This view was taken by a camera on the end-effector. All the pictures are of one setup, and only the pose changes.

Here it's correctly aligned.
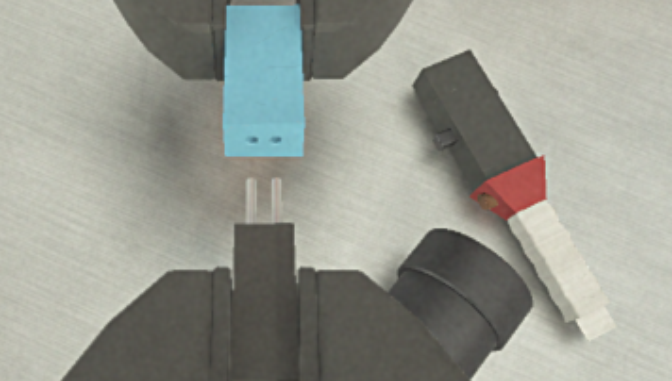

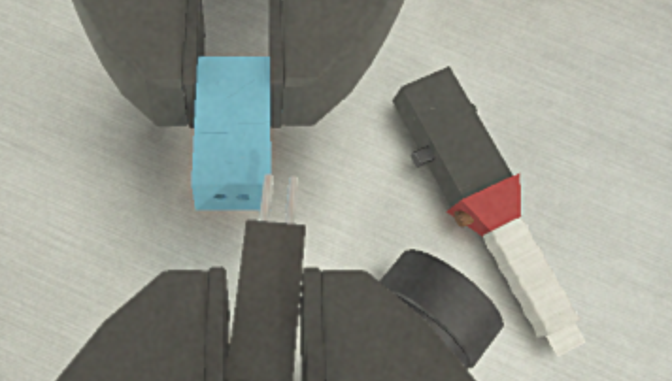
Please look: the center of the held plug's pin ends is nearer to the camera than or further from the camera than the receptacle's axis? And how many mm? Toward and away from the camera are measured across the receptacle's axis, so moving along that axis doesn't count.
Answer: Nearer, 9 mm
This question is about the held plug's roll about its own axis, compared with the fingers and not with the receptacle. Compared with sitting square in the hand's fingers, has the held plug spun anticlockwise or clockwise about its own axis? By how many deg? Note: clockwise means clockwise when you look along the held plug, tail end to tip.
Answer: 0 degrees
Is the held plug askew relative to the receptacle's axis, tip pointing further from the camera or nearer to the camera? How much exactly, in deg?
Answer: 0 degrees
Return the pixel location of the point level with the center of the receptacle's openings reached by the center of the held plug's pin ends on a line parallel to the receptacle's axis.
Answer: (281, 168)

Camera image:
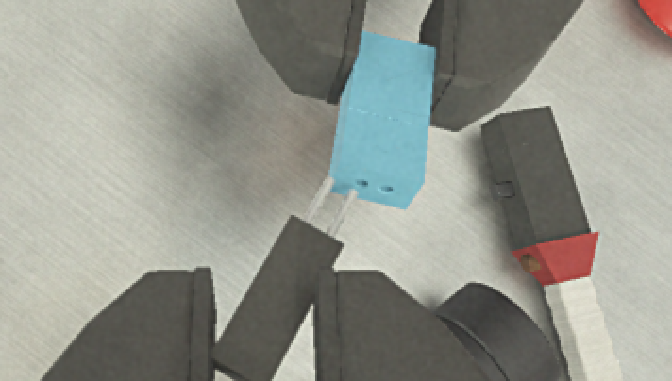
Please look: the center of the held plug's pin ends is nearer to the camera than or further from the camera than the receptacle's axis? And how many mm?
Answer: Nearer, 1 mm
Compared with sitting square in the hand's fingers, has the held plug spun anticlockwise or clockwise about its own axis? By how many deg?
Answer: Clockwise, 8 degrees
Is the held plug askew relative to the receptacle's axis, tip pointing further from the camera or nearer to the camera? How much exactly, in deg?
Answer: Nearer, 4 degrees
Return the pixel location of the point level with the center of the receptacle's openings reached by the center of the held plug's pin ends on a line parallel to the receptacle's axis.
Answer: (343, 180)

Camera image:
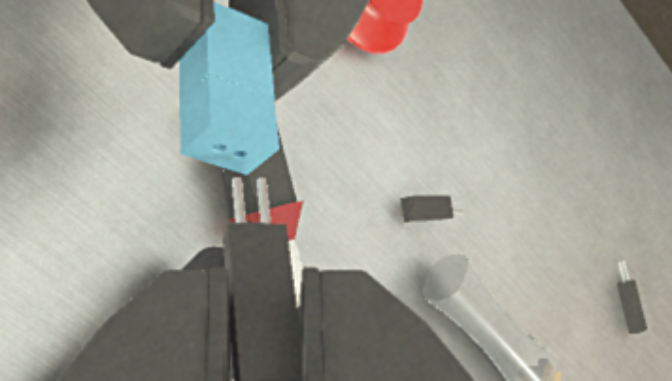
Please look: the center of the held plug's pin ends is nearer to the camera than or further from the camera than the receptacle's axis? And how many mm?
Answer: Further, 1 mm
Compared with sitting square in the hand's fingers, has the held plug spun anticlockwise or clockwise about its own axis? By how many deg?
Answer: Clockwise, 11 degrees
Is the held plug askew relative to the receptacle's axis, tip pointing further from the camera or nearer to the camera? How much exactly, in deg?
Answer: Further, 2 degrees
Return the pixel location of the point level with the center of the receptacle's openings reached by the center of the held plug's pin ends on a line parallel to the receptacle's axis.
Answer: (247, 153)

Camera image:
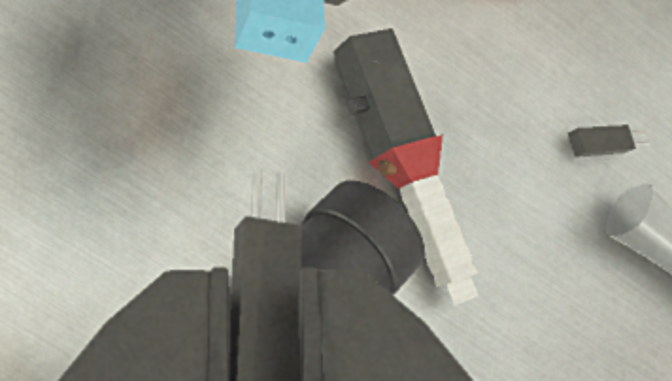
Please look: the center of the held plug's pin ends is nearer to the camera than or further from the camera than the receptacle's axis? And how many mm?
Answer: Further, 5 mm
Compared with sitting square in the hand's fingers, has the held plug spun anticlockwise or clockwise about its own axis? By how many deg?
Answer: Clockwise, 20 degrees
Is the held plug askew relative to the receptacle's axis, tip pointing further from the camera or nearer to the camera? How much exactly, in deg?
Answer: Nearer, 6 degrees
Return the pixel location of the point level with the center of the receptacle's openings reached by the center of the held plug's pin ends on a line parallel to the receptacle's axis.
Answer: (268, 58)

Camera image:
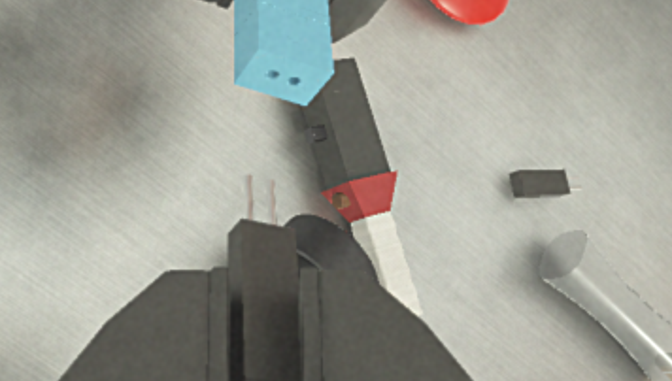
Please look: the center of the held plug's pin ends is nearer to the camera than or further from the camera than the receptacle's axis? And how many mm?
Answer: Further, 9 mm
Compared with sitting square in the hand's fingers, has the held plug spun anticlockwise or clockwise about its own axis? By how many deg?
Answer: Clockwise, 25 degrees
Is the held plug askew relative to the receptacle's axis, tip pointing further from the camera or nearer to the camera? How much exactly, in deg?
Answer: Nearer, 1 degree
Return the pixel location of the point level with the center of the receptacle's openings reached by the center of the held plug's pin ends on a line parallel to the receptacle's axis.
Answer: (258, 116)

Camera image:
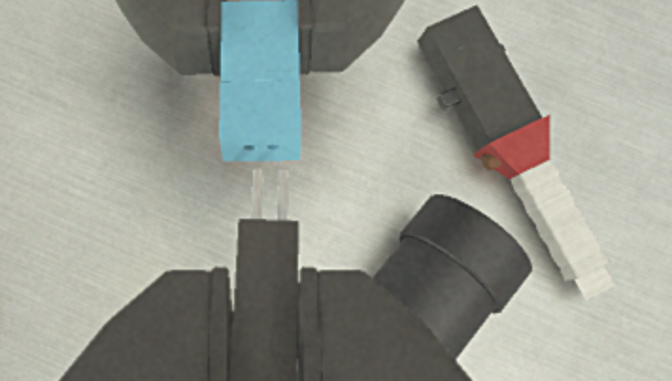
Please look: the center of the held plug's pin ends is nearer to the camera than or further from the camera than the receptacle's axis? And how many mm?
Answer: Nearer, 3 mm
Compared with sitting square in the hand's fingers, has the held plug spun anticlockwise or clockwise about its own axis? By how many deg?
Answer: 0 degrees
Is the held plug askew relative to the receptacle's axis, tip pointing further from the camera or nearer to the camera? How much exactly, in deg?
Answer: 0 degrees
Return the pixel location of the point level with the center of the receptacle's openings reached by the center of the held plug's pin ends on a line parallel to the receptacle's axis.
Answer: (270, 137)

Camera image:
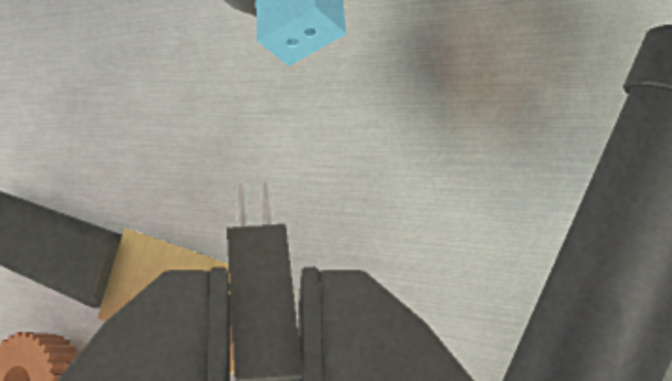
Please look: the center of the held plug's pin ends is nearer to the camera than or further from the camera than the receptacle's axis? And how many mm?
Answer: Further, 2 mm
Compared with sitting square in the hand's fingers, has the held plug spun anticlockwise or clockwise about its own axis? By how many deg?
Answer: 0 degrees
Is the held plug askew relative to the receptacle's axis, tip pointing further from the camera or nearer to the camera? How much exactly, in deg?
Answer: Further, 4 degrees
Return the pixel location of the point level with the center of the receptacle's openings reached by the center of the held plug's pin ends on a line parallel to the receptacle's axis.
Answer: (250, 50)
